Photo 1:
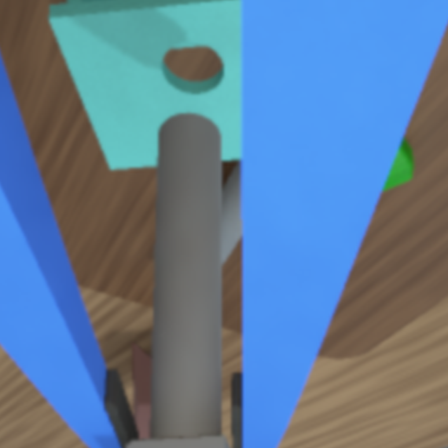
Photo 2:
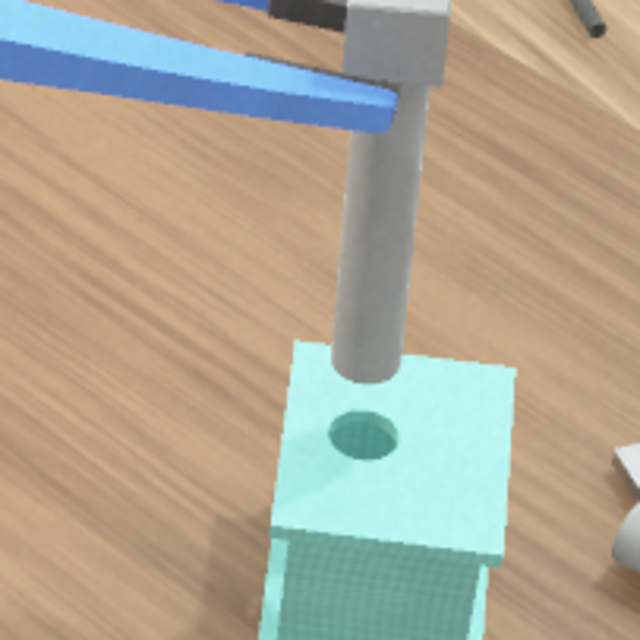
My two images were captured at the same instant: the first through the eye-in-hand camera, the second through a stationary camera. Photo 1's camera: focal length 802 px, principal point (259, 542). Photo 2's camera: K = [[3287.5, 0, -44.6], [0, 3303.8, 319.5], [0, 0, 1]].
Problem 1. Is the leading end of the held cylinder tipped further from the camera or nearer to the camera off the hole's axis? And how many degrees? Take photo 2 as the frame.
1 degree nearer
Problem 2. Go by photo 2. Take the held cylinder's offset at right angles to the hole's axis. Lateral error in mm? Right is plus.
-1.5 mm
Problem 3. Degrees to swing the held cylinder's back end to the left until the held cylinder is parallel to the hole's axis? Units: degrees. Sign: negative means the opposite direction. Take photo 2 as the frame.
-2
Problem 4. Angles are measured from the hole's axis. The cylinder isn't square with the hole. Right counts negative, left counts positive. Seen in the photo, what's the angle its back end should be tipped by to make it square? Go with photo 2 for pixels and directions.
-2°
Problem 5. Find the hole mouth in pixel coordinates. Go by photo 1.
(193, 68)
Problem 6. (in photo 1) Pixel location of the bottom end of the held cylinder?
(189, 138)
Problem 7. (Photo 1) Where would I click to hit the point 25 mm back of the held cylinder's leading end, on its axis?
(188, 240)
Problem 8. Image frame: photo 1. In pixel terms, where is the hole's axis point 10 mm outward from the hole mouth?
(191, 107)
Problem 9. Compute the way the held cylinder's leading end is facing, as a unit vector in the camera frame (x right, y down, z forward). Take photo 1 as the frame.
[-0.02, -0.96, 0.29]
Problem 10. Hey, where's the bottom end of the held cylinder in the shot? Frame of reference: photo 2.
(365, 360)
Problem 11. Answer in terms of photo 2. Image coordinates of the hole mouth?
(363, 435)
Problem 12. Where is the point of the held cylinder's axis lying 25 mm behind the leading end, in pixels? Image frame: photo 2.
(375, 258)
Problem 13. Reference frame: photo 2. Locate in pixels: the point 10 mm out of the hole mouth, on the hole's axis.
(368, 397)
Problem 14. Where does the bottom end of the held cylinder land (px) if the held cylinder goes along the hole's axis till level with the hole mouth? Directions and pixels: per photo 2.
(356, 433)
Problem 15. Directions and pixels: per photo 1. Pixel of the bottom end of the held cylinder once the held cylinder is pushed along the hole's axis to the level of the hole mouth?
(192, 63)
